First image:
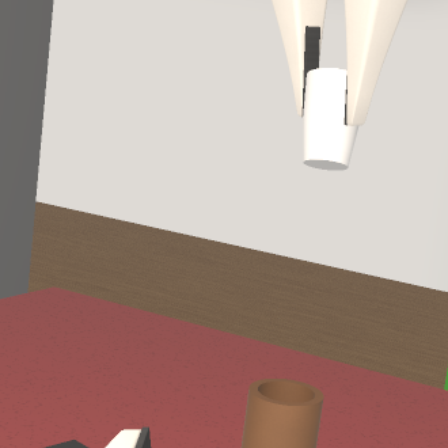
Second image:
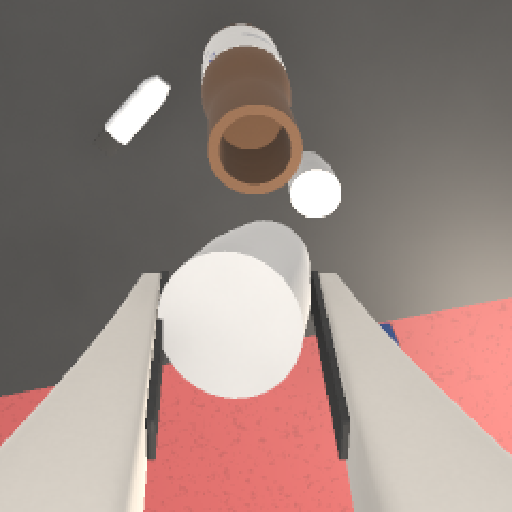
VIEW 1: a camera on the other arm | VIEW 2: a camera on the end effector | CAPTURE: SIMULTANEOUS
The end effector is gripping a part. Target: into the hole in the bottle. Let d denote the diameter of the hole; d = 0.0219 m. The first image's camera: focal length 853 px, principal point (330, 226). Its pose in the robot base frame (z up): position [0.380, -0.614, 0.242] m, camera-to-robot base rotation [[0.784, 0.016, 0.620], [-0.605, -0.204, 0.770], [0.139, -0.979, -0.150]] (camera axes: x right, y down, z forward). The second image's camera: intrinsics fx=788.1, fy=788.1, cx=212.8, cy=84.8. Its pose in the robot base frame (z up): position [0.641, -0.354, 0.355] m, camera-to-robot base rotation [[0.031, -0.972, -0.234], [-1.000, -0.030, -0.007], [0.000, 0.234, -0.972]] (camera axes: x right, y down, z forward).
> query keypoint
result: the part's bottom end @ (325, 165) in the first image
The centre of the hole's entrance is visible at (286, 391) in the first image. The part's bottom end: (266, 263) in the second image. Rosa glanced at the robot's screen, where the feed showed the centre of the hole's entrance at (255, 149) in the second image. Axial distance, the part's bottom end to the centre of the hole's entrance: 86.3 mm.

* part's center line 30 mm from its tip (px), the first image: (335, 87)
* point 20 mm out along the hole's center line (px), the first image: (293, 340)
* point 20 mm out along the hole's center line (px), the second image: (258, 172)
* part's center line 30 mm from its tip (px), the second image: (233, 317)
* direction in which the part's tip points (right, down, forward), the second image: [0.23, -0.06, 0.97]
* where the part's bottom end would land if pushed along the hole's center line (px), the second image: (247, 131)
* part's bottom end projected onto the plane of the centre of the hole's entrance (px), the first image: (294, 387)
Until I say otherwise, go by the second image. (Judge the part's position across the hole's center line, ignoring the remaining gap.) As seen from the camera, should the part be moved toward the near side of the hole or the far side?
far
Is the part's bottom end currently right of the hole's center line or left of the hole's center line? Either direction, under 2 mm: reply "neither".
neither
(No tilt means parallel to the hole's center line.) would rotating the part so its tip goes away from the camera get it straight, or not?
no
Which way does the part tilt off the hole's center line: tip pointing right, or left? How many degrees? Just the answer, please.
right, 12°
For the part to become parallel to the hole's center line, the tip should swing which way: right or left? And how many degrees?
left, 12°
